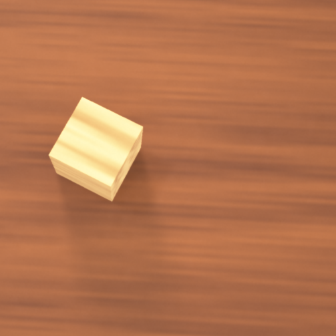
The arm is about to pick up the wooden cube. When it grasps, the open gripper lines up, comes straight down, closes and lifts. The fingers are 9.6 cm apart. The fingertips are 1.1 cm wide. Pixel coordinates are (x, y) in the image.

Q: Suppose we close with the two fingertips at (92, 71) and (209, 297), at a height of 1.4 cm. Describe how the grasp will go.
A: It slips out as the fingers close.
